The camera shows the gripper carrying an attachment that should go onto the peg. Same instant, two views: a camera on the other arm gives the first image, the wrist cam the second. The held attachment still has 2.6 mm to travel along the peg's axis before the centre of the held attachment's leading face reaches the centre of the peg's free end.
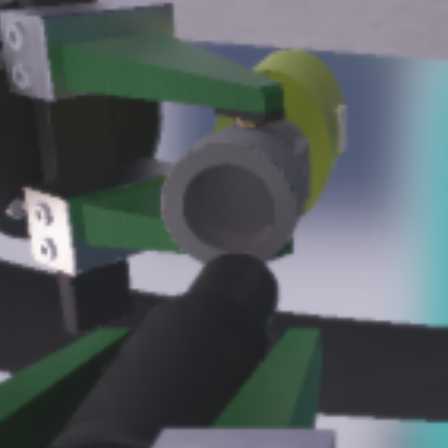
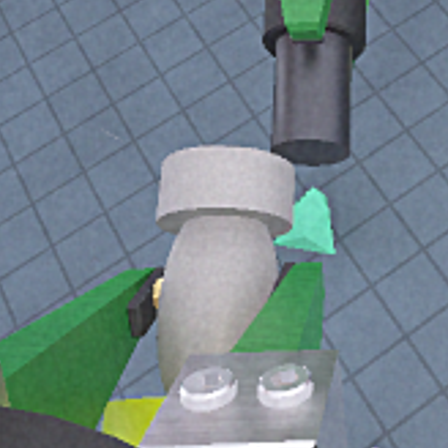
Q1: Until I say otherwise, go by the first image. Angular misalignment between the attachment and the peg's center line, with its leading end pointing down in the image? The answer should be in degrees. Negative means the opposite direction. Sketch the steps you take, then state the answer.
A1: Leading end at (228, 208)
50 mm back along its center line: (280, 138)
If it were straight, that would be at (281, 137)
The difference has a component of 0.6 px down in the image
At about 4.39 px/mm, that's 0.6 / 4.39 = 0.1 mm
Its tail end leans asin(0.1 / 50) = 0° that way
Final answer: 0
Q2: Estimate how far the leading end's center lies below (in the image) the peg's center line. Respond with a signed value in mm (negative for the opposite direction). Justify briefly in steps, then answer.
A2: Leading end at (228, 208), peg at (237, 292)
Gap along the axis ≈ 2.6 mm
Pushed straight on, it lands at (225, 213)
Its miss has a component of 79.2 px up in the image
Scale that way ≈ 5.52 px/mm
Offset = 79.2 / 5.52 = 14.3 mm
Final answer: -14.3
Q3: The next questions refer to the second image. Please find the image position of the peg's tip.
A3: (310, 153)
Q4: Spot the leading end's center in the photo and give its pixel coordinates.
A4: (230, 167)
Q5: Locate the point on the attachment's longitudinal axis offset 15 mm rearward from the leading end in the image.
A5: (224, 248)
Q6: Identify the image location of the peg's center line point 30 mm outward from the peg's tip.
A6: (304, 318)
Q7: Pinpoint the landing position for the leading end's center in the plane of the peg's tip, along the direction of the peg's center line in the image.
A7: (231, 154)
